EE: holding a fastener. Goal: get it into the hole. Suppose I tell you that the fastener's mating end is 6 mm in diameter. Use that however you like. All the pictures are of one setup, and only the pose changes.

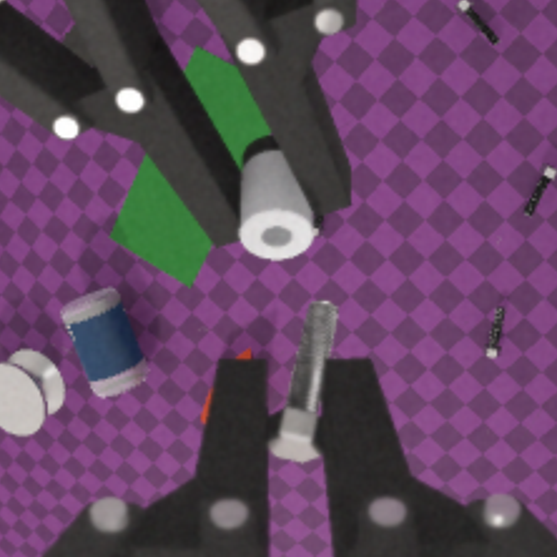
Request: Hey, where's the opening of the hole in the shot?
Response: [277, 236]

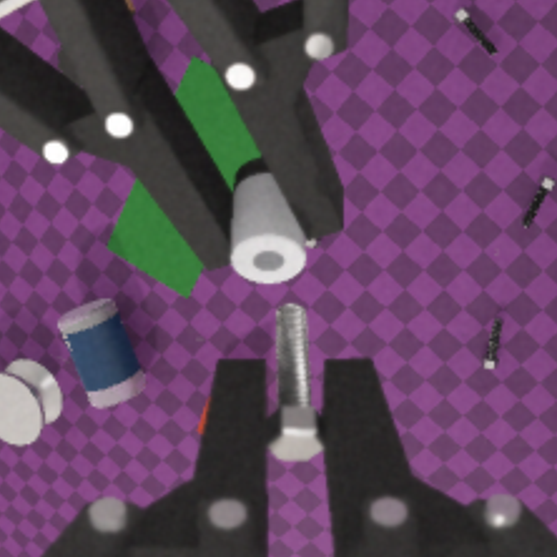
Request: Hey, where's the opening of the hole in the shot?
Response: [268, 261]

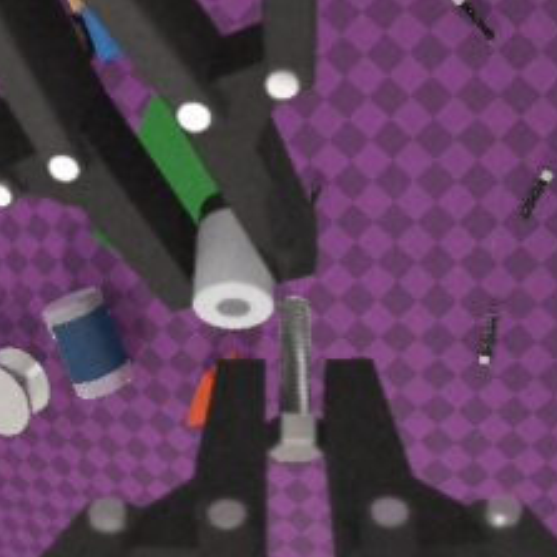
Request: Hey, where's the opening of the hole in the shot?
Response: [233, 307]

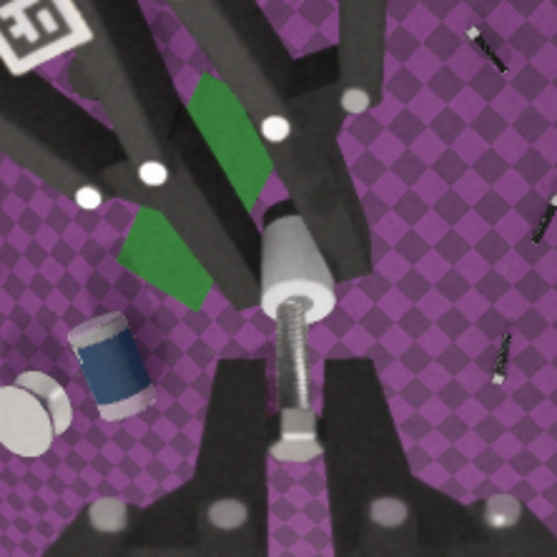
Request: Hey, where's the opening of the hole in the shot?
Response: [298, 304]

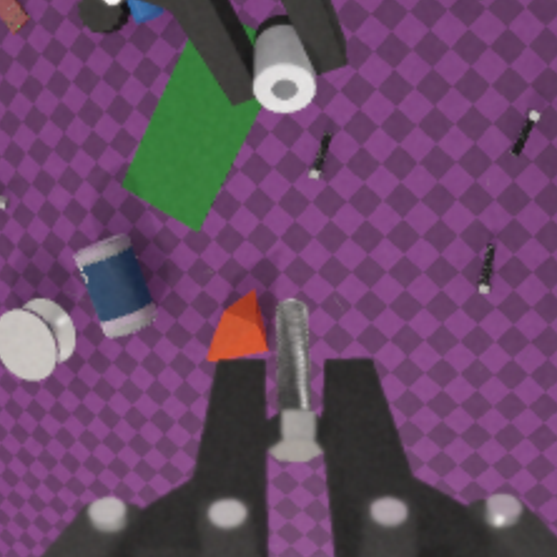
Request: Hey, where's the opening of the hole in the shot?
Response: [284, 89]

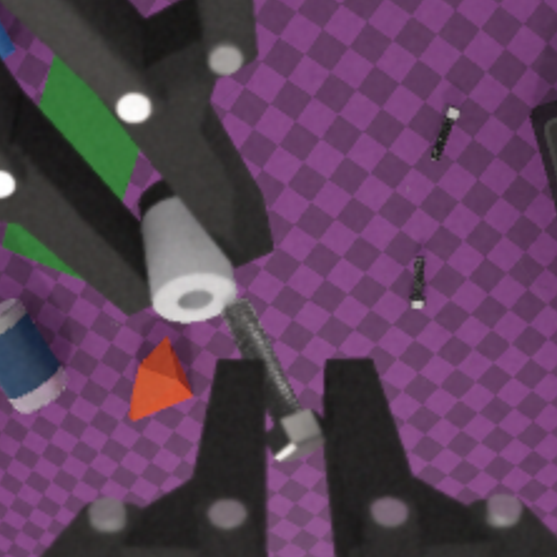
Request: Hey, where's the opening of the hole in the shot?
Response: [195, 300]

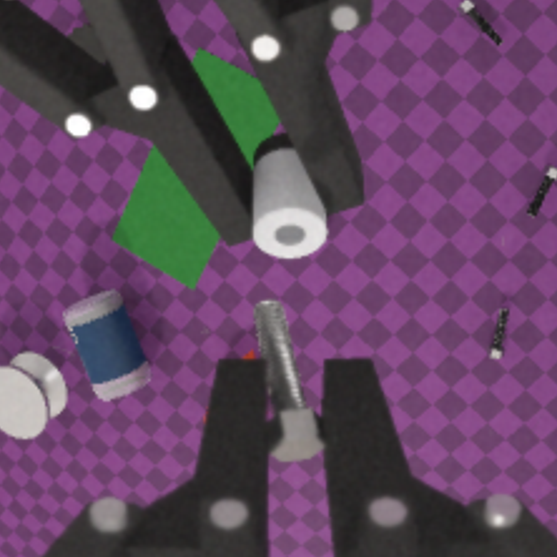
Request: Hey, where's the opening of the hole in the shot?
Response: [290, 235]

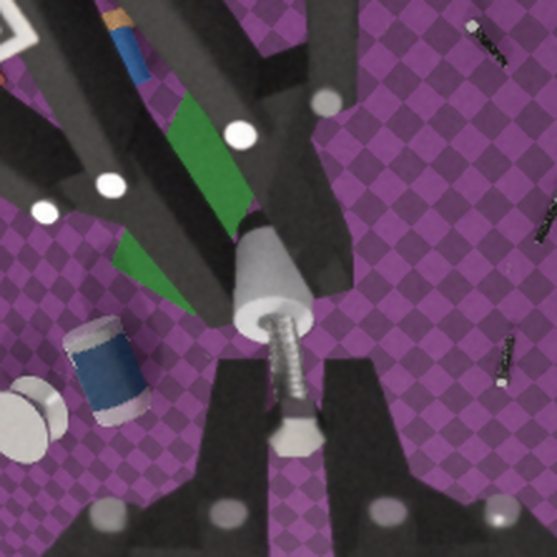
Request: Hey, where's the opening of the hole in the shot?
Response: [273, 322]
